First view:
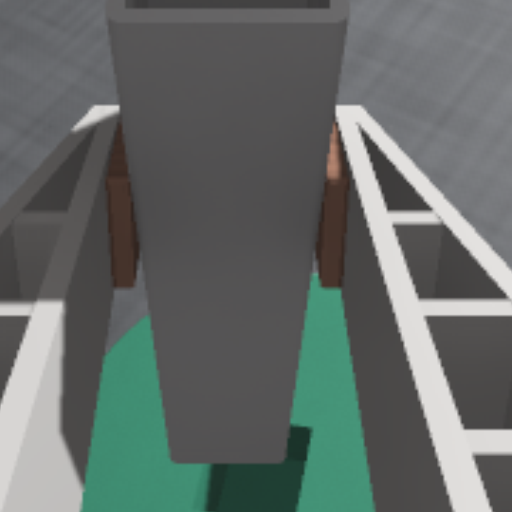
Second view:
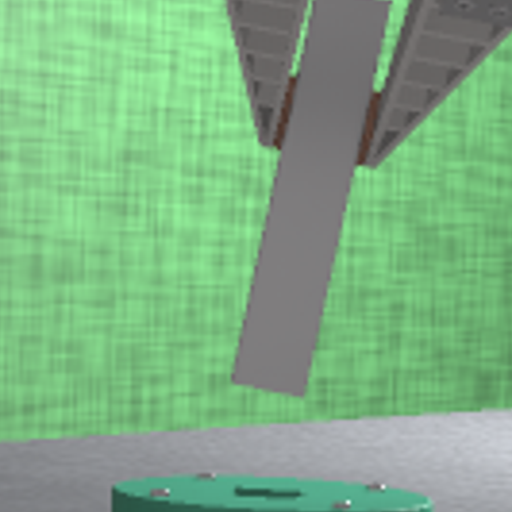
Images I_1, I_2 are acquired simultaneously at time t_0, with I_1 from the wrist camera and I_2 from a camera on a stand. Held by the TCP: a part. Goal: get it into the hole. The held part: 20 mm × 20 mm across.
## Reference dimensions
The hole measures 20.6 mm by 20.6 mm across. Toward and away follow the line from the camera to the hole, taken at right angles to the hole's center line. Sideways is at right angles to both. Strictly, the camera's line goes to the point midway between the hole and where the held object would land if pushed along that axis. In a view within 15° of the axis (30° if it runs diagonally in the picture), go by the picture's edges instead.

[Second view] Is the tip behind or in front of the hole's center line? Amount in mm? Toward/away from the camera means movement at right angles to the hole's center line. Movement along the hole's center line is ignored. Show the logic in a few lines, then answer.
The second view: tip at [267, 386], hole at [263, 493]
The first view: tip at [227, 407], hole at [253, 468]
Let g be the gap along the axis, d the offset away from the second view's camera, and s the offset to the right in the second view
s ≈ -0.2 mm
In the second view it looks 29.1 mm out along the axis: 0.99 g + 0.11 d = 29.1
In the first view it looks 11.2 mm out along the axis: 0.38 g + 0.86 d - 0.34 s = 11.2
Solving: g = 29.4 mm, d = 0.0 mm
Answer: 0.0 mm
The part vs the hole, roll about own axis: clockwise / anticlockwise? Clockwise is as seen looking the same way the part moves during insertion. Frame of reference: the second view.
Anticlockwise
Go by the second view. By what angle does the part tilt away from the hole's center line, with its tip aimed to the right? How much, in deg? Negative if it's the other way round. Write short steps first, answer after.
Tip at [267, 386]
50 mm back along its center line: [306, 206]
If it were straight, that would be at [275, 202]
The difference has a component of 31.8 px to the right
At about 3.74 px/mm, that's 31.8 / 3.74 = 8.5 mm
Its tail end leans asin(8.5 / 50) = 10° that way, so its tip points to the left
Answer: -10
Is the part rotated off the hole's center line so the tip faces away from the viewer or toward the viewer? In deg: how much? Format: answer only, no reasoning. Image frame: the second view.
Away, 3°
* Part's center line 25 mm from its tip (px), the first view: [227, 346]
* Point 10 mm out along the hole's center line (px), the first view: [245, 448]
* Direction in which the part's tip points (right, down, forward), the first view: [0.00, 0.58, 0.81]
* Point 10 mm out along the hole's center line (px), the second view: [264, 457]
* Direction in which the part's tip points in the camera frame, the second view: [-0.19, 0.97, 0.16]
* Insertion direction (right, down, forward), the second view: [-0.03, 1.00, 0.09]
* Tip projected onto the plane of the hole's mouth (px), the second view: [262, 493]
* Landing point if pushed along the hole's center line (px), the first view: [252, 468]
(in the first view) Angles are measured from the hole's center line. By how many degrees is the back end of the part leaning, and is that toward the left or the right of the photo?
8°, toward the right.
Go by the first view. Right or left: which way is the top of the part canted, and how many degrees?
Right, 8 degrees
